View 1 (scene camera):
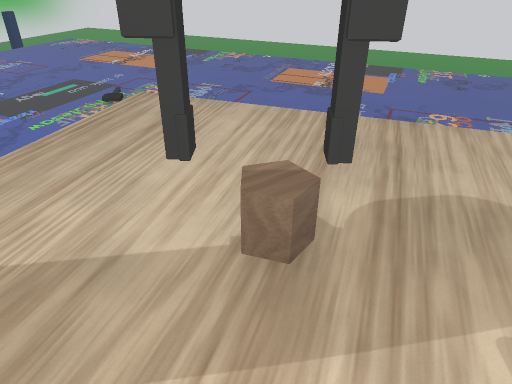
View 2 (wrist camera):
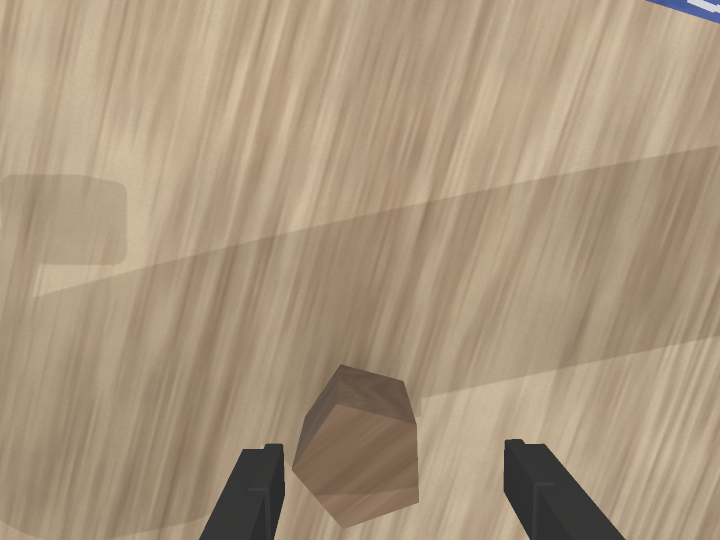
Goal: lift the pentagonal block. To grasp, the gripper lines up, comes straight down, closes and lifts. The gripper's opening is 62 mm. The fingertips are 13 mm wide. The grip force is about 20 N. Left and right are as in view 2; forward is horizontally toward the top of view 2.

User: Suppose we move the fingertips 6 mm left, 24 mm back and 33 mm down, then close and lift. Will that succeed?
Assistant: Yes.
